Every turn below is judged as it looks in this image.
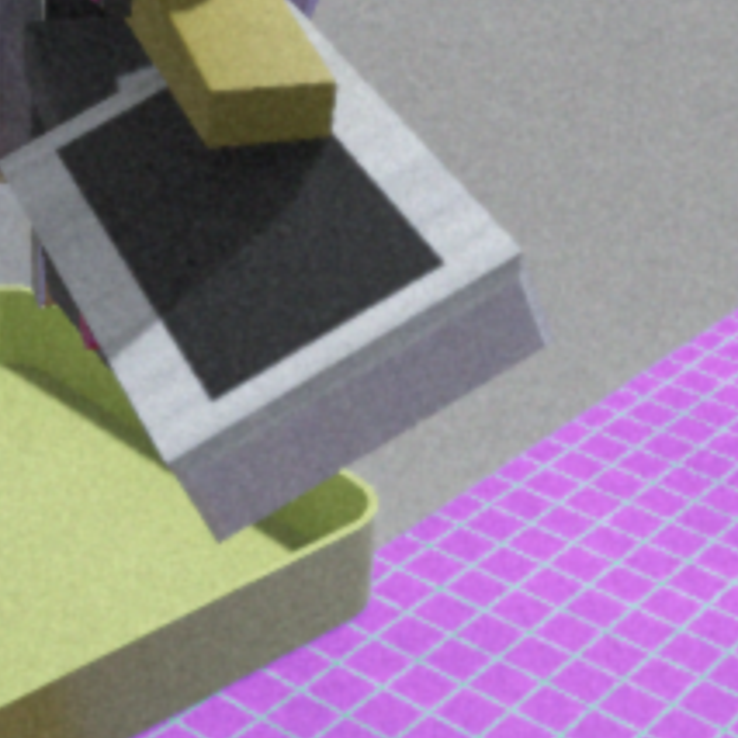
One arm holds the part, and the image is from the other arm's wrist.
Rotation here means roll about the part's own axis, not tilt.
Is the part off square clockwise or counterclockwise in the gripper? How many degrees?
Counterclockwise, 27°
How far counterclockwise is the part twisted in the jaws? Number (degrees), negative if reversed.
27
